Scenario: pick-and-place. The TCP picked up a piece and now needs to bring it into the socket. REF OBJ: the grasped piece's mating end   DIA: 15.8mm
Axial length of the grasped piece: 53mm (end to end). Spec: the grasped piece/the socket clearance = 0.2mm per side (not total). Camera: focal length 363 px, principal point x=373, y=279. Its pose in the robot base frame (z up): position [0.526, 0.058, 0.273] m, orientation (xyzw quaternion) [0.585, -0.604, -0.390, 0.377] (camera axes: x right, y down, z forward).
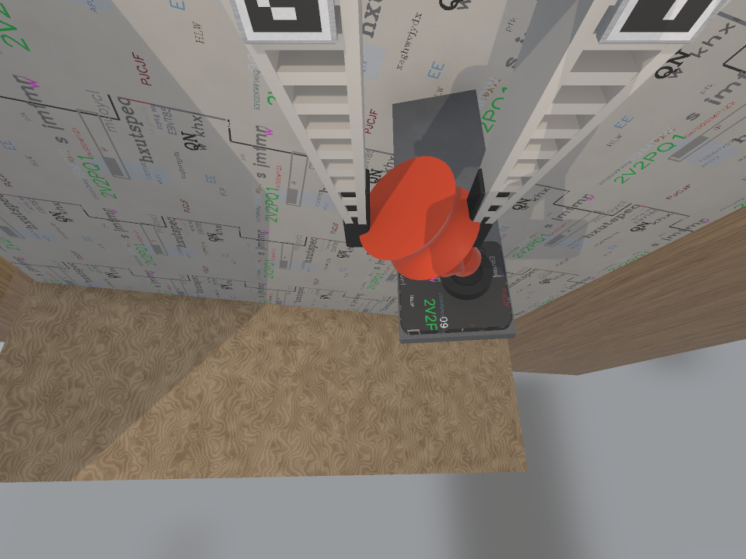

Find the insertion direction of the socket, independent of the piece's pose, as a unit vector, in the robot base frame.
[-0.99, -0.17, 0.00]
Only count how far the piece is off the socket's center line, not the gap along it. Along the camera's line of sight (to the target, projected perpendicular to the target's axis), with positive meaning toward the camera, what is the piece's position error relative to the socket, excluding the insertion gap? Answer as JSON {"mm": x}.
{"mm": 5.0}
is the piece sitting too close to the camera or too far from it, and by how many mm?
too close to the camera, 5.0 mm
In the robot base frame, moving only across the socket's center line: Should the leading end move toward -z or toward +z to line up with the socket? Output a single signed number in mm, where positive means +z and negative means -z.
-4.8
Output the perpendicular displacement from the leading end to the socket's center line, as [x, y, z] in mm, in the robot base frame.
[0.2, -1.3, -4.8]
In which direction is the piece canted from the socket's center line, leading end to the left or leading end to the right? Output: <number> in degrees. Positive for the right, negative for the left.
+27
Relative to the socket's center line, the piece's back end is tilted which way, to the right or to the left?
left
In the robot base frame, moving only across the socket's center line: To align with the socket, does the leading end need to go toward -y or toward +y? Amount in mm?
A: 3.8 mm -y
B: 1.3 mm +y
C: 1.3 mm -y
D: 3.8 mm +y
C
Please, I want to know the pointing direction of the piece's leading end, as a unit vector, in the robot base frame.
[-0.80, -0.60, 0.03]
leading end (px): x=465, y=261
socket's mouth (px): x=466, y=271
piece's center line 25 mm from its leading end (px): x=439, y=239
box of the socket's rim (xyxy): [450, 257, 482, 285]
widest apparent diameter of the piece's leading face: 32 px
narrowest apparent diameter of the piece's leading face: 26 px
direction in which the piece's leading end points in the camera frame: [0.62, 0.35, 0.70]
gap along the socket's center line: 21.0 mm
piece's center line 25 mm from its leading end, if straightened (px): x=467, y=234
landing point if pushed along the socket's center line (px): x=464, y=279
